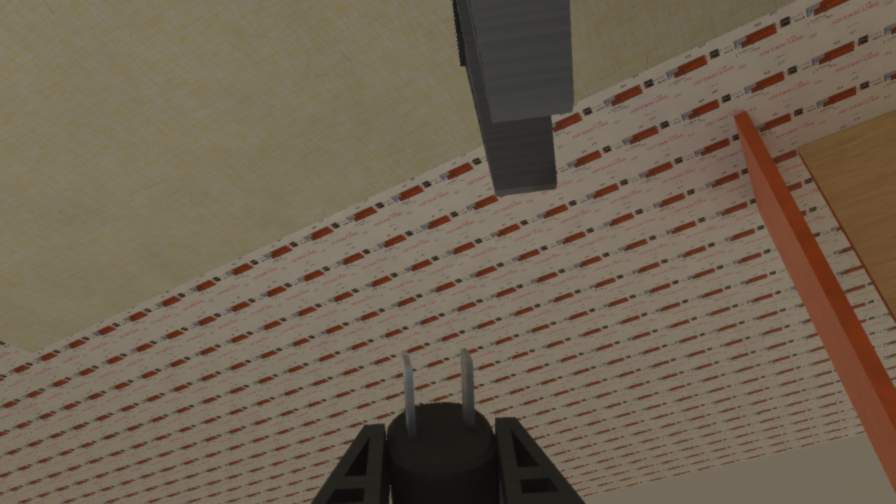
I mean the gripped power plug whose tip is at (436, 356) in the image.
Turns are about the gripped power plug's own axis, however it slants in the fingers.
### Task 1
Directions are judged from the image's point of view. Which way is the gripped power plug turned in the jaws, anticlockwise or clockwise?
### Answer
Anticlockwise
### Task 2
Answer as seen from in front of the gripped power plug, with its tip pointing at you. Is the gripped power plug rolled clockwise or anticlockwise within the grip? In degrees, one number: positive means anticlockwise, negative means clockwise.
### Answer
8
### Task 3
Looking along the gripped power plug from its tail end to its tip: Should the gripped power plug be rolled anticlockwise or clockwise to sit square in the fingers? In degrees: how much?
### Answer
Anticlockwise, 8°
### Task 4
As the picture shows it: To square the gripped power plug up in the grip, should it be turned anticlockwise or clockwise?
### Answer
Clockwise
